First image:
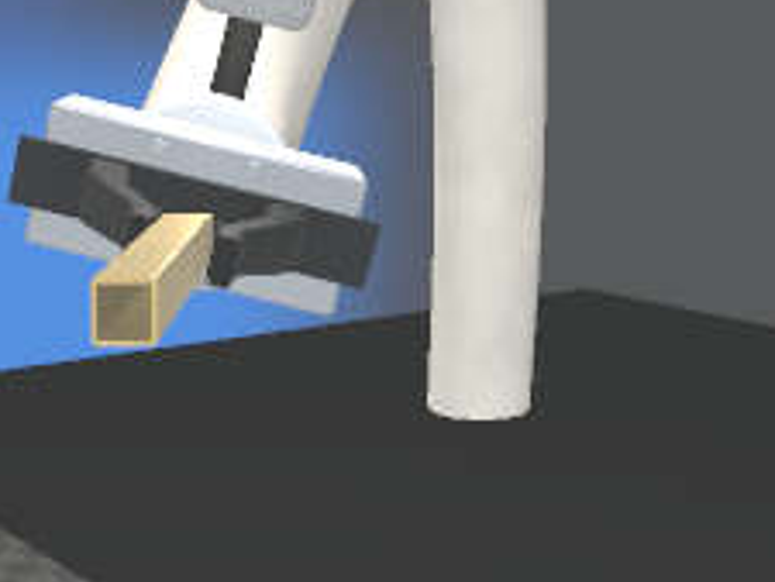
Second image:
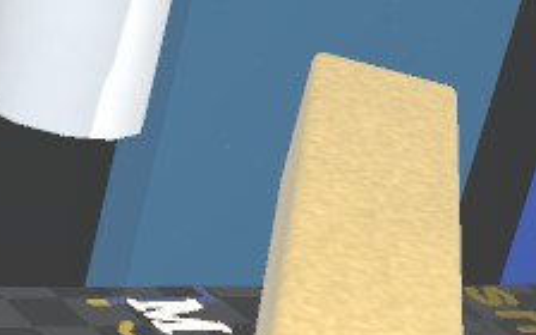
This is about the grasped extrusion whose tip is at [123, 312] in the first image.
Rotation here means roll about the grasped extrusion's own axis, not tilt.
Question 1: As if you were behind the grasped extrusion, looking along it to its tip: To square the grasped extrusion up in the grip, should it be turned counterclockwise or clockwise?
counterclockwise
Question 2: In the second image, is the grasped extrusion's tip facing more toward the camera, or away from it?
away
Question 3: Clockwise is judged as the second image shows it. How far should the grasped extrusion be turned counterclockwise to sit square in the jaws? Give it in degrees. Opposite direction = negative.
14
